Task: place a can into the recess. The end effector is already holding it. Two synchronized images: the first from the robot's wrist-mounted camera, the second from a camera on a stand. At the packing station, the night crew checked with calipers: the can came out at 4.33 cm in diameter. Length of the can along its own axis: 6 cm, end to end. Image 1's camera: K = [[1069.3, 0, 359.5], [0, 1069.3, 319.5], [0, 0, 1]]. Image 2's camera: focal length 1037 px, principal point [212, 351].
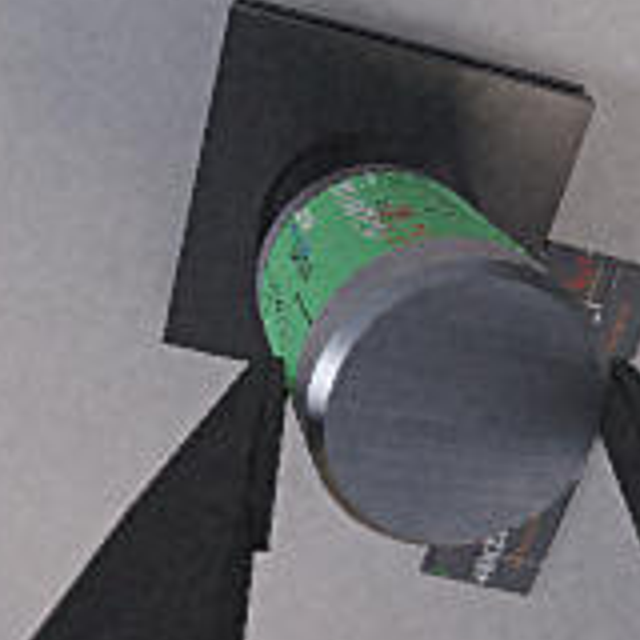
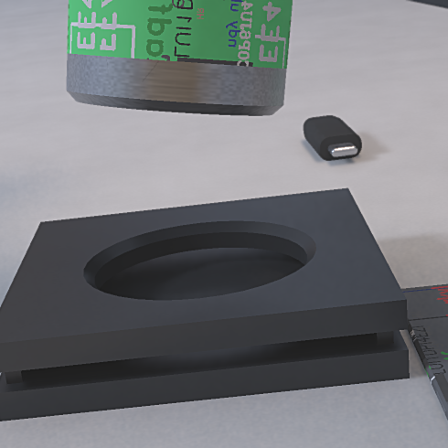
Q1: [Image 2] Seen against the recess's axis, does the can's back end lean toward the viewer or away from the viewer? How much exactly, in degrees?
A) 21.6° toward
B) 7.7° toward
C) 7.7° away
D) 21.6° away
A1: C
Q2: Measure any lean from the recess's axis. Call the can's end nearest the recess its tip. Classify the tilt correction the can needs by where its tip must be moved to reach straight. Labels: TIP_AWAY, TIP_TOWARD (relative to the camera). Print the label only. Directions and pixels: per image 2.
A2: TIP_AWAY
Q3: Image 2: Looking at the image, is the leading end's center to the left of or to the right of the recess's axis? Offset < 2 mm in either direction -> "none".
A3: none
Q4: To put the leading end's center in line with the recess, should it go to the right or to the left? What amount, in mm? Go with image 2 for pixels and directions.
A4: right, 1.3 mm
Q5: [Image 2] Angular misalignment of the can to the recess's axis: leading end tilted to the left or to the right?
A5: left
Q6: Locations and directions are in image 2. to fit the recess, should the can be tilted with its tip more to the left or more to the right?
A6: right
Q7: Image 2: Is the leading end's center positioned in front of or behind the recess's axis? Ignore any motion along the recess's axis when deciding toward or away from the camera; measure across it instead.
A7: behind
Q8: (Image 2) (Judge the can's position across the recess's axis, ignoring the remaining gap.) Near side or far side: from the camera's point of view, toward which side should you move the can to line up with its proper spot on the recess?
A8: Near side
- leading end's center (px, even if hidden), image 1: [371, 276]
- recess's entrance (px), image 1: [370, 240]
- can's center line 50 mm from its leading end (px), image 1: [446, 386]
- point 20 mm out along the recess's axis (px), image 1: [371, 278]
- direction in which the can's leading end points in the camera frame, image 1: [-0.21, -0.35, 0.91]
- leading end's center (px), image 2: [174, 107]
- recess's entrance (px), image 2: [199, 256]
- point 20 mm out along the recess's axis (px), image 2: [187, 161]
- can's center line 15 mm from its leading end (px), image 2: [179, 28]
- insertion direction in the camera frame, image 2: [0.11, 0.91, 0.40]
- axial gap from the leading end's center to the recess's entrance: 30.1 mm
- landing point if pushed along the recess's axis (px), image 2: [192, 250]
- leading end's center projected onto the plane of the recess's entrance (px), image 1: [369, 218]
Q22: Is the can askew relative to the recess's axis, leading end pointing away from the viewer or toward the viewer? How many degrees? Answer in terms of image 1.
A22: away, 4.9°
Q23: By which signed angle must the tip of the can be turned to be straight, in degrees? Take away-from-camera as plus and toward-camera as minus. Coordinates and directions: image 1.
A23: -4.9°
